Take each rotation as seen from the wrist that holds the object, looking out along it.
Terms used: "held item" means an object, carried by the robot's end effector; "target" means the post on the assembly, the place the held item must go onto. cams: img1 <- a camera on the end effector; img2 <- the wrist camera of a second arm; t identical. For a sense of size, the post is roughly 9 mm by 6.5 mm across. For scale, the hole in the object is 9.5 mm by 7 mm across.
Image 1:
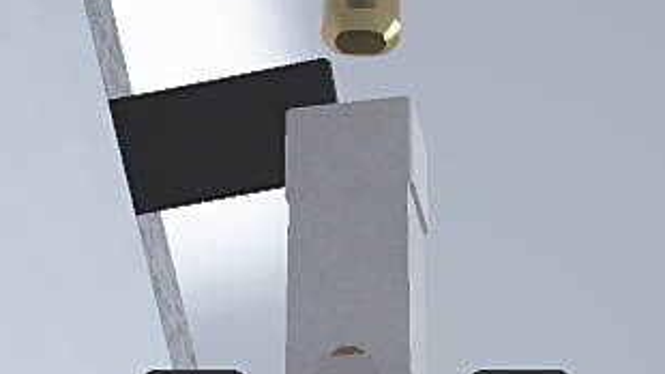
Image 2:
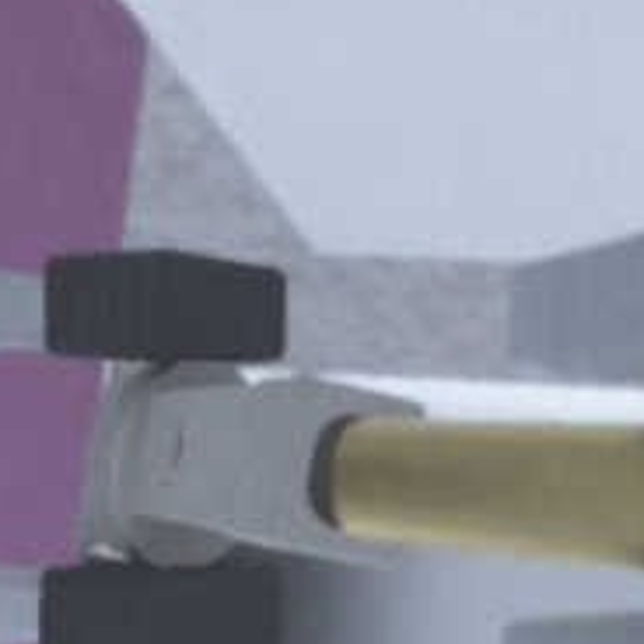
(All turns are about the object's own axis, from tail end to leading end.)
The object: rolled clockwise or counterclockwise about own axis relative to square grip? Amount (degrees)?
counterclockwise, 11°
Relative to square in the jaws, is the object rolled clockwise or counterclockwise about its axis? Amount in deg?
counterclockwise, 11°
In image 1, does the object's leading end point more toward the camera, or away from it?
away
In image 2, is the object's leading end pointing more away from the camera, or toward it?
toward
